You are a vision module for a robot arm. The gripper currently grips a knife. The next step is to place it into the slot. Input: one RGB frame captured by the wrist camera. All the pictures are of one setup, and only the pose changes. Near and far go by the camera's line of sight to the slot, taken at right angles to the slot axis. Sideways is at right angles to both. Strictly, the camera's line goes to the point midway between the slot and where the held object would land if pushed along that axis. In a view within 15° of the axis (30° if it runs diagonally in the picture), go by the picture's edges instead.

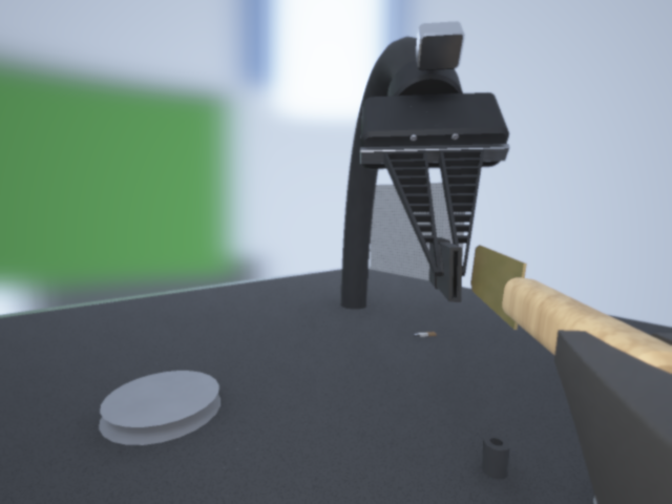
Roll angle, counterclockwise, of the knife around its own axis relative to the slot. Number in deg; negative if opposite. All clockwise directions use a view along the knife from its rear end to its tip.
-5.2
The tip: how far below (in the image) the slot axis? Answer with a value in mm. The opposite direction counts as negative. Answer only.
-6
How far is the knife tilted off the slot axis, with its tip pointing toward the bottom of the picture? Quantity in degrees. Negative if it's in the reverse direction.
-1.8
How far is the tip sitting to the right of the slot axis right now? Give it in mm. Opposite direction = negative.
9
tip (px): [473, 266]
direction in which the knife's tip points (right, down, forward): [0.12, -0.12, 0.99]

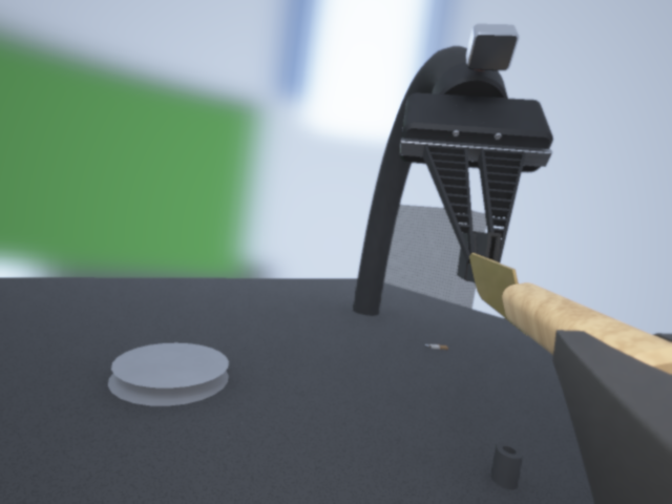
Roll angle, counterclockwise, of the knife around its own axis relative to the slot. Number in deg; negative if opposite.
19.6
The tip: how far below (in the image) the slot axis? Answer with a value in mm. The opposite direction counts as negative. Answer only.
8
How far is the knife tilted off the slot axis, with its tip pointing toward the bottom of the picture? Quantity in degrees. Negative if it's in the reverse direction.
-3.1
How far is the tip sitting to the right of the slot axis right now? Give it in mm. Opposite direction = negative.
-11
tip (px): [473, 274]
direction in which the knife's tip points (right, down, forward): [0.12, -0.08, 0.99]

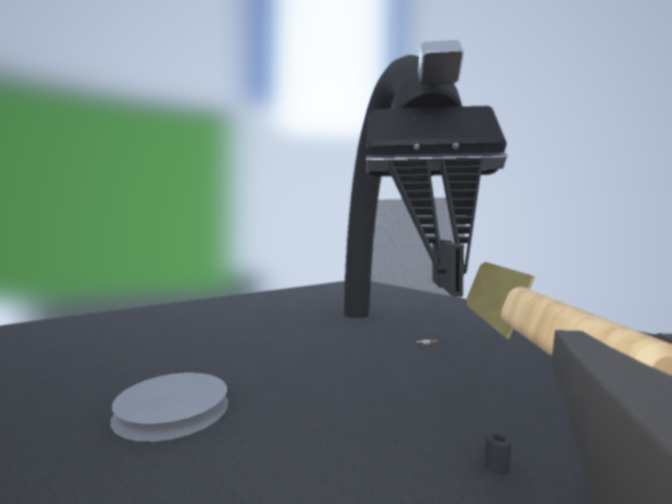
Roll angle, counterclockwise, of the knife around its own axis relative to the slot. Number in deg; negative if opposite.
-20.4
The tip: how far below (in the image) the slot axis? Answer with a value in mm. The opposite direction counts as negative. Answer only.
4
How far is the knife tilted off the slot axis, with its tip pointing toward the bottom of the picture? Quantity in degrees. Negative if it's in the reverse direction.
0.0
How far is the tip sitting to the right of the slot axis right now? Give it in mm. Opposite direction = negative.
5
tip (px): [473, 282]
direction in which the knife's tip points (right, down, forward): [0.12, -0.04, 0.99]

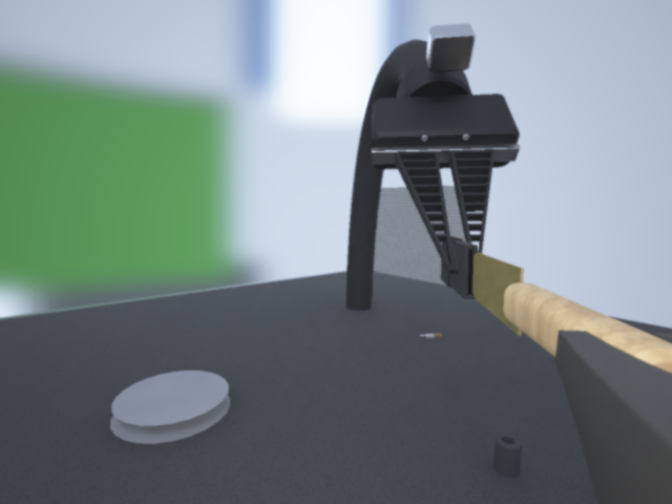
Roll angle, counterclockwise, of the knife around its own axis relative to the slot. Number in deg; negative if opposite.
0.0
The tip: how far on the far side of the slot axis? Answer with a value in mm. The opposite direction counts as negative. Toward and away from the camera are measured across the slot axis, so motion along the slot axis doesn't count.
0
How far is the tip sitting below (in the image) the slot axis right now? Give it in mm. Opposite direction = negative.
0
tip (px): [473, 273]
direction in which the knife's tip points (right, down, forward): [0.12, -0.08, 0.99]

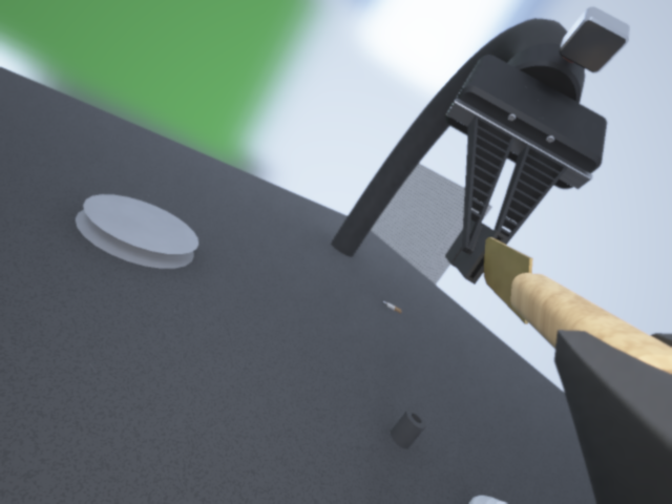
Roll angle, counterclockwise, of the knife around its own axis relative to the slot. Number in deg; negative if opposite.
30.6
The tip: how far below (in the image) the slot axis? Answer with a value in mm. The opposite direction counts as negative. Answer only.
0
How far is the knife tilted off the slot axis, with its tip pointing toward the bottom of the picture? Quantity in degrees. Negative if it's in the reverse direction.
0.0
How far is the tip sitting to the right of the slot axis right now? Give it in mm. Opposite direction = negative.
0
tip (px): [485, 258]
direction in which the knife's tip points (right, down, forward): [0.16, -0.15, 0.97]
